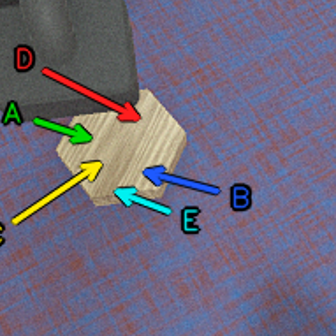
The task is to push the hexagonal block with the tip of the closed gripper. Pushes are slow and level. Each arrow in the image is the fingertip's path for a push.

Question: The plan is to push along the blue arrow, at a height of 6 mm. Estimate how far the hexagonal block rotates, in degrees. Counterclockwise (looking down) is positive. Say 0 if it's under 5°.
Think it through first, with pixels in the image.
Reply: The push goes from (216, 191) to (146, 172).
In the image, it goes mostly left.
The center of mass is at (122, 146).
The push's line passes below the center of mass.
Pushing left, below the center of mass, turns it clockwise.
Answer: -8
